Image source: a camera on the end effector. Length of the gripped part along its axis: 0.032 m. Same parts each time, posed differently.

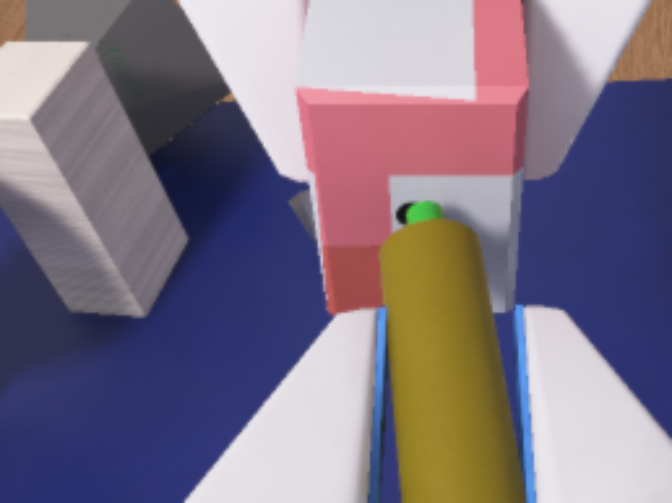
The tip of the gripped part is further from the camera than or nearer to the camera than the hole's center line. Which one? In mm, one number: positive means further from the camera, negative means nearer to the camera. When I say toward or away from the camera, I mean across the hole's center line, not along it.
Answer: -2.6
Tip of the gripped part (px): [425, 212]
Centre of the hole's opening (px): [416, 215]
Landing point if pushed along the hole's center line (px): [425, 197]

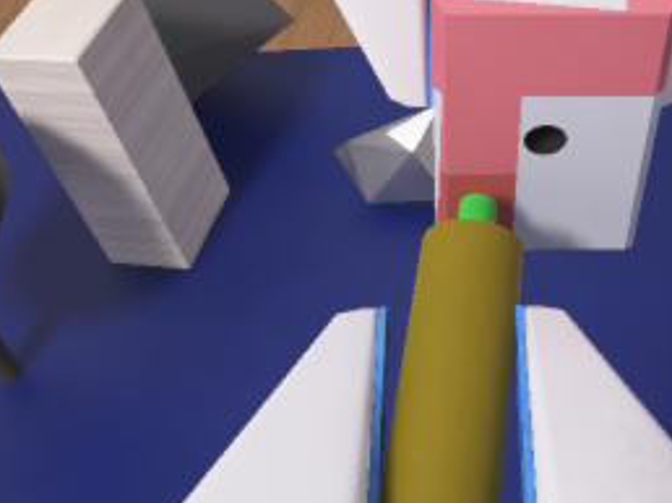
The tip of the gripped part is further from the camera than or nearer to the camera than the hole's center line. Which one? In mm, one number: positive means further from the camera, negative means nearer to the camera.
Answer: +6.3
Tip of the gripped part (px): [478, 204]
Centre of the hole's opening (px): [545, 140]
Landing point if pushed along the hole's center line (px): [478, 189]

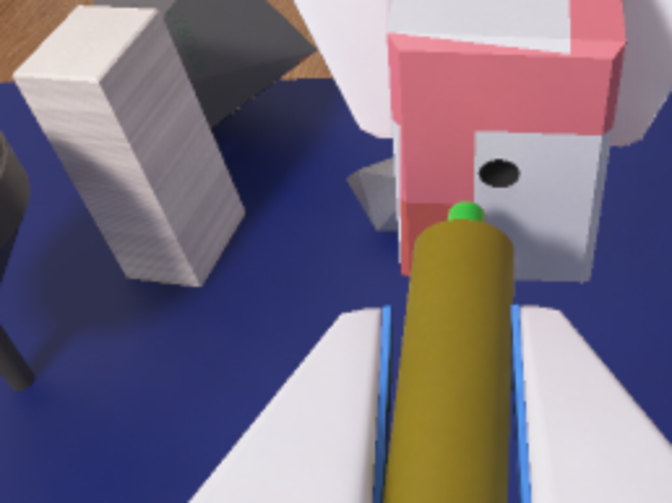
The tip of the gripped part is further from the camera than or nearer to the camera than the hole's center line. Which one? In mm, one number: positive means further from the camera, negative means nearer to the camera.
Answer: +2.8
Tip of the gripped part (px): [467, 213]
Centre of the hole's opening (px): [499, 173]
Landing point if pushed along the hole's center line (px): [468, 192]

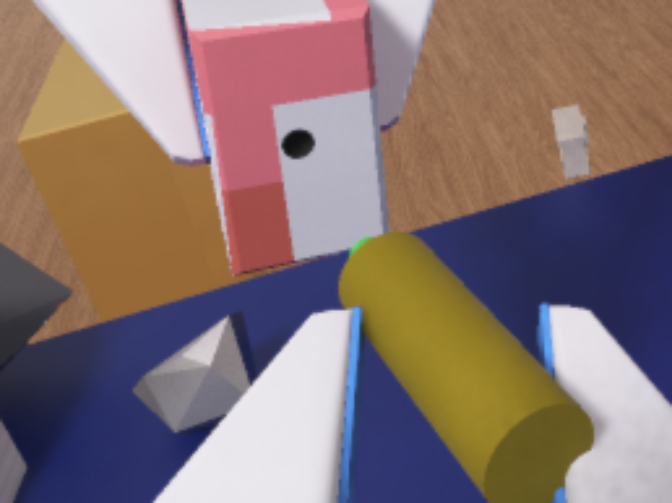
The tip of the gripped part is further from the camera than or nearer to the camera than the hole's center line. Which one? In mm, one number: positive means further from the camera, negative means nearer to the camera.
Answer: -1.8
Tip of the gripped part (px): [365, 252]
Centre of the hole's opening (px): [298, 144]
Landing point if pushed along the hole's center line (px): [311, 125]
